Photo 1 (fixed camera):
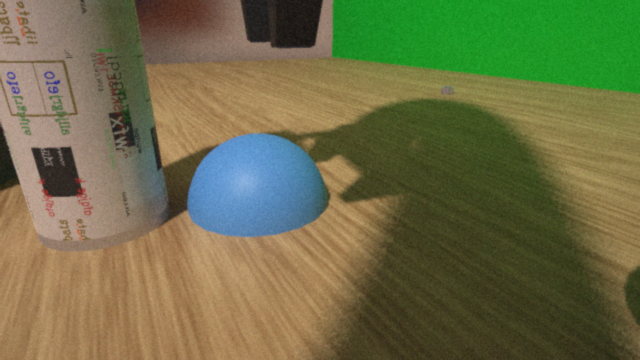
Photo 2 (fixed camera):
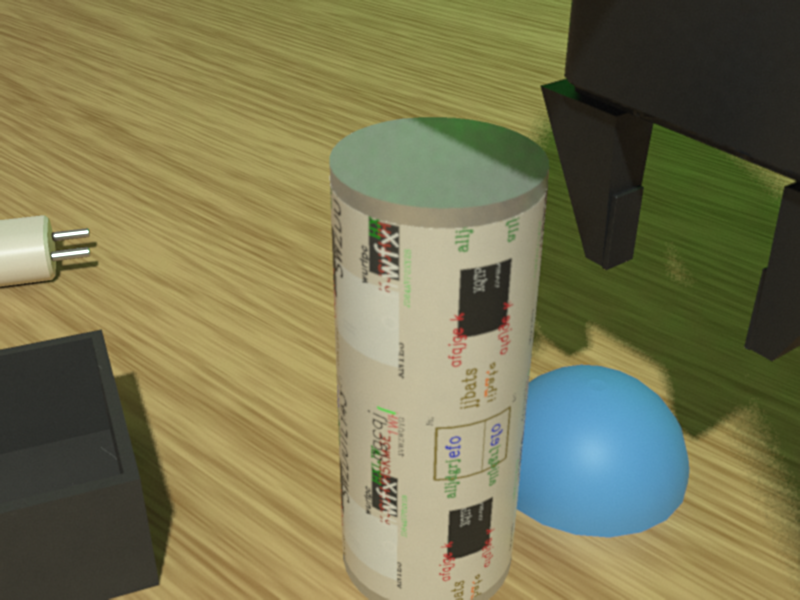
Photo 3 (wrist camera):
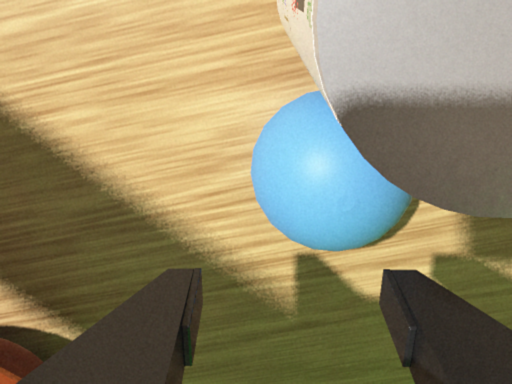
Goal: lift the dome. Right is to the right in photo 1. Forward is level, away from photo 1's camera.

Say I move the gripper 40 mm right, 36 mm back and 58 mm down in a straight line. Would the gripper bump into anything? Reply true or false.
false
